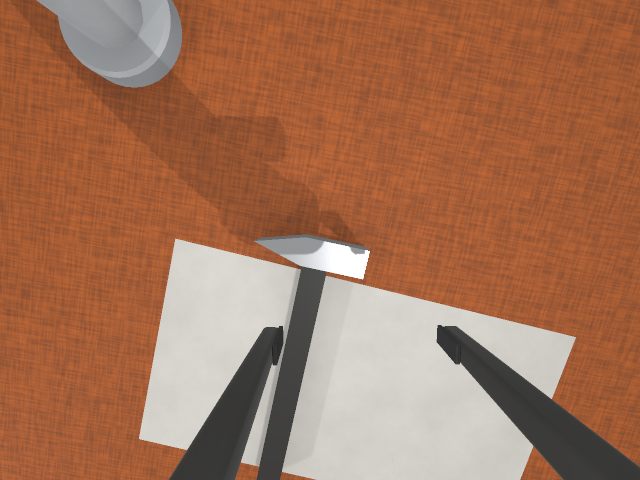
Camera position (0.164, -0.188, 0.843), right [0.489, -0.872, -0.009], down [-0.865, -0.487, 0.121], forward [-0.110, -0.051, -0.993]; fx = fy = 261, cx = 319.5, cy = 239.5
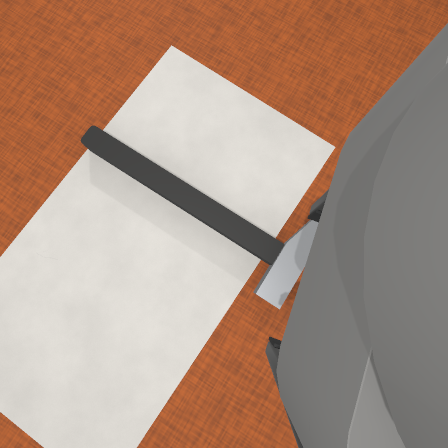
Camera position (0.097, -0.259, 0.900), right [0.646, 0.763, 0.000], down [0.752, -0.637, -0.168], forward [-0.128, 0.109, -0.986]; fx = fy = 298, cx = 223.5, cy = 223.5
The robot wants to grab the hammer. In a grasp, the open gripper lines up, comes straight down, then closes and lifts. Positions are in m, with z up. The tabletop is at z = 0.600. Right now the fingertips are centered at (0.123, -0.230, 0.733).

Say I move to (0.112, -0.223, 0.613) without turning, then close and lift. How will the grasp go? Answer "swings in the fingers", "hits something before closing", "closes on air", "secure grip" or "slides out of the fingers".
secure grip
